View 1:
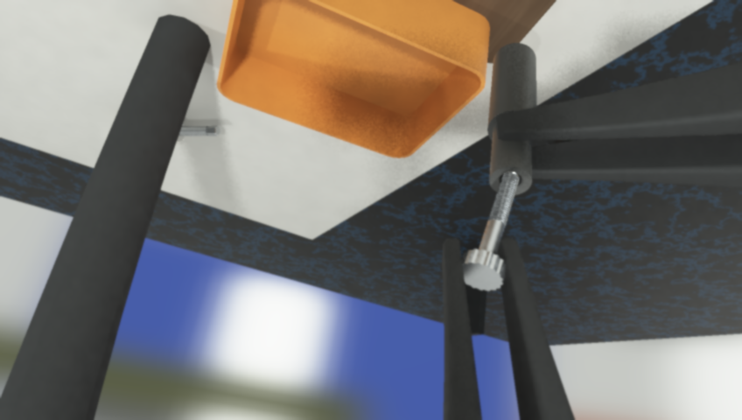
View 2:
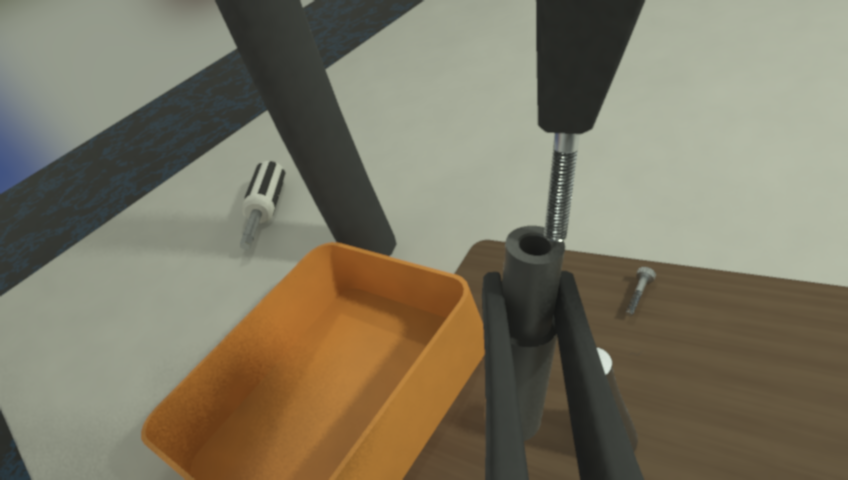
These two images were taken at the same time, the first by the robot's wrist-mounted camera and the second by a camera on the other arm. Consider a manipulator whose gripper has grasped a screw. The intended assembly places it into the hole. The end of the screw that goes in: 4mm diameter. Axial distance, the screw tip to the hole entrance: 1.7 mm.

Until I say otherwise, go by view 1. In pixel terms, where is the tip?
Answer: x=511, y=177
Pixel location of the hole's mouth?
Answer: x=510, y=181
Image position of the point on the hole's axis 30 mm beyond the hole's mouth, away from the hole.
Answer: x=506, y=281
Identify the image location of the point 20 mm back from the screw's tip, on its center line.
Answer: x=491, y=238
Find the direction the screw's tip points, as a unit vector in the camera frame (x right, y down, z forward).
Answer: [0.38, -0.72, 0.58]
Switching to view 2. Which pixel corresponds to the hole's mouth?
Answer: x=535, y=243
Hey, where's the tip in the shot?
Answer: x=555, y=236
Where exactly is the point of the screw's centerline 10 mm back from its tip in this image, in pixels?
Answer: x=561, y=183
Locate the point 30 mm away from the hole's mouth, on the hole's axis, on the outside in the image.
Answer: x=556, y=81
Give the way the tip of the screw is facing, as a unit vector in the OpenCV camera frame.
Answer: [0.01, 0.87, 0.50]
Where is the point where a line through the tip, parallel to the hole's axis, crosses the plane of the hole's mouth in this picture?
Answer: x=553, y=244
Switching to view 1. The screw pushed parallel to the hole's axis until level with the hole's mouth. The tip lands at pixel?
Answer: x=511, y=172
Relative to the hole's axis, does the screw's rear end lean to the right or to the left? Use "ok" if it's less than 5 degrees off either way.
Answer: left
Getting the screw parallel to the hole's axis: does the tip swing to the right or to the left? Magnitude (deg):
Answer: 11 degrees left
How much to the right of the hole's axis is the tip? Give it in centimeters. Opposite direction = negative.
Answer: 0.02
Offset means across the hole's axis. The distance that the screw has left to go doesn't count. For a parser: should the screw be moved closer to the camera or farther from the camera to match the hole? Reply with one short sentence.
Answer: It should be moved farther from the camera.
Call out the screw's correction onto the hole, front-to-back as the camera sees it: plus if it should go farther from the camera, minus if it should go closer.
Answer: +3.2 mm
